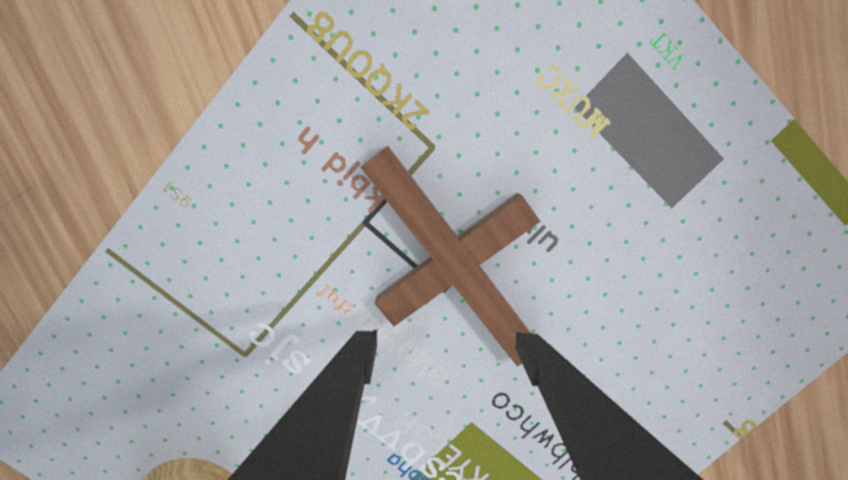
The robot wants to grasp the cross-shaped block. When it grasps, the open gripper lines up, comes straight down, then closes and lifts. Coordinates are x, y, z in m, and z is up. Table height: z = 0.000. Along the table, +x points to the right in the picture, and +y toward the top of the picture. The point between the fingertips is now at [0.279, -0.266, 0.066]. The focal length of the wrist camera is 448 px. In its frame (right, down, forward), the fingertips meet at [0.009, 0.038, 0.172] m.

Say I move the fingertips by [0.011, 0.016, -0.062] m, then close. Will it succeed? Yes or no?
Yes
